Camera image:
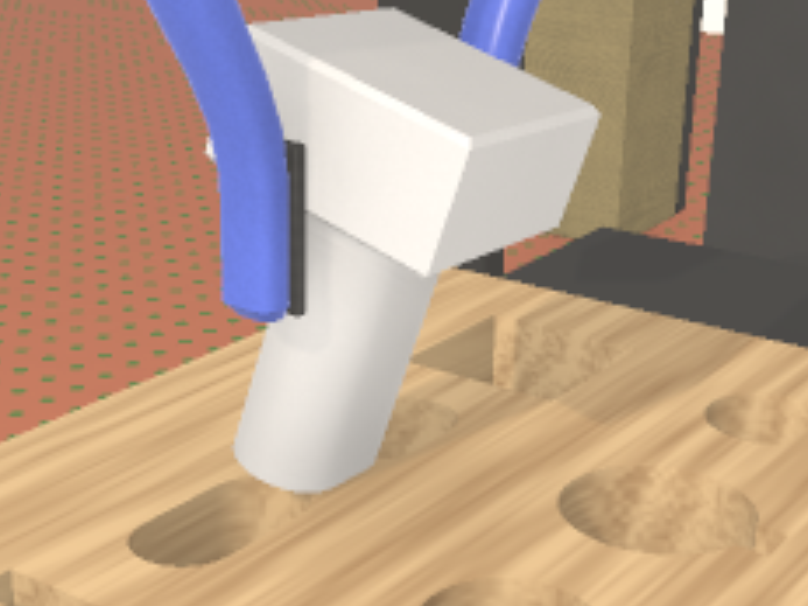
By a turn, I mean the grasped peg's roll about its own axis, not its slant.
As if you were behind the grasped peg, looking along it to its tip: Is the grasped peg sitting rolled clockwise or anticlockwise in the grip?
anticlockwise

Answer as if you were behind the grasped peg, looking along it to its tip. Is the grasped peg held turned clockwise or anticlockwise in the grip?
anticlockwise

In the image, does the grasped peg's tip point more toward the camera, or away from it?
away
